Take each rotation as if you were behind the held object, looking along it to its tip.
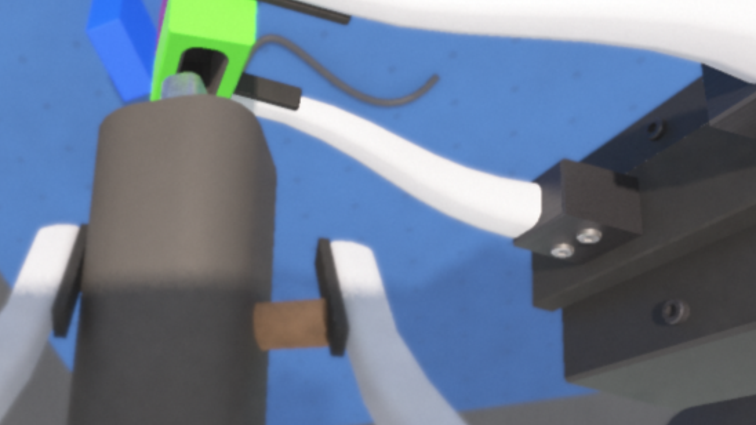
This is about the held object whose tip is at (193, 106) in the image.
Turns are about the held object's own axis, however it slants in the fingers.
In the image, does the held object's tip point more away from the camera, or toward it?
Away
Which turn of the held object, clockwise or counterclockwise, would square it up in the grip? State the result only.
Clockwise
